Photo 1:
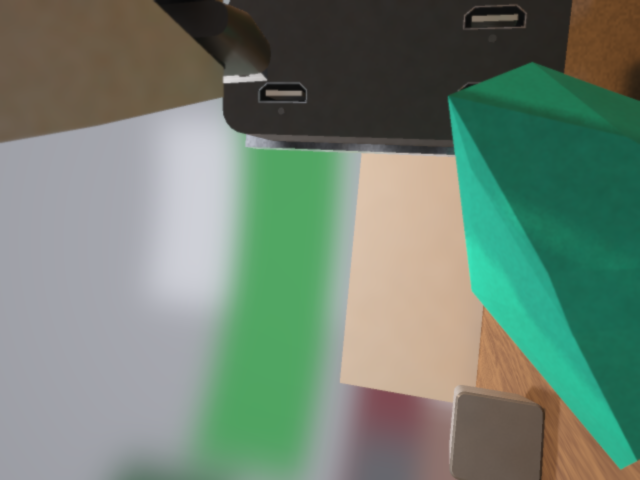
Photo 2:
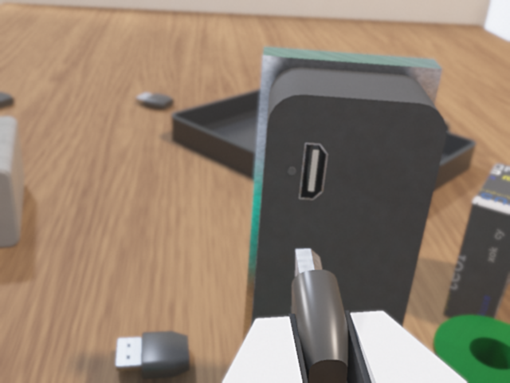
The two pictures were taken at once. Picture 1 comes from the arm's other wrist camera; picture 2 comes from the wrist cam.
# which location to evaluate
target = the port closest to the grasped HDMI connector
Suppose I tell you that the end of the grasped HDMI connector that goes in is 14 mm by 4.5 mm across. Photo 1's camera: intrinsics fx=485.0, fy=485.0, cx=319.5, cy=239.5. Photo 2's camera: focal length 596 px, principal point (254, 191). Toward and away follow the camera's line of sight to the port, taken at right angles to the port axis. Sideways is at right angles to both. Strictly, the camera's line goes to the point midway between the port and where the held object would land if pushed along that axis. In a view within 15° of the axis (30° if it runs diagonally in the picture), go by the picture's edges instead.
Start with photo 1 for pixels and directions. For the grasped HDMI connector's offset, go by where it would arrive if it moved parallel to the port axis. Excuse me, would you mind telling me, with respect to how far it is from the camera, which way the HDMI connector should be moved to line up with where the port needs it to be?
Farther from the camera
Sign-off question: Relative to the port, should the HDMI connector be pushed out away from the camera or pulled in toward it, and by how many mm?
Out away from the camera, 5 mm
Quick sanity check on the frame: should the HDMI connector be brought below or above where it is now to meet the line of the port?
Above
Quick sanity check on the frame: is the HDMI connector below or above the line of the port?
Below
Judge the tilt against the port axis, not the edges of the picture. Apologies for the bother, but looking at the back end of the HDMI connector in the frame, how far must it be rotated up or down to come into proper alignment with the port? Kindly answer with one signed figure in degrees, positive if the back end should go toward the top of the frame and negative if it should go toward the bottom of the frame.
-8°
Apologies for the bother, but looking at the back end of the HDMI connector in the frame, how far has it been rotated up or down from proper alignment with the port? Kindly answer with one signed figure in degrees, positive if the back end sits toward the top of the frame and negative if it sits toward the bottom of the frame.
+8°
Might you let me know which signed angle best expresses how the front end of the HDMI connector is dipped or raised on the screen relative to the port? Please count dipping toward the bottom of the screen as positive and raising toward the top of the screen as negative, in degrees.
+8°
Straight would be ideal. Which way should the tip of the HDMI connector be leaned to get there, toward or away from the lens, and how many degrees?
Toward the lens, 4°
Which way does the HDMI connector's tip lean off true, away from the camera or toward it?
Away
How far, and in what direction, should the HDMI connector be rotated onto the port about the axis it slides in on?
5 degrees clockwise
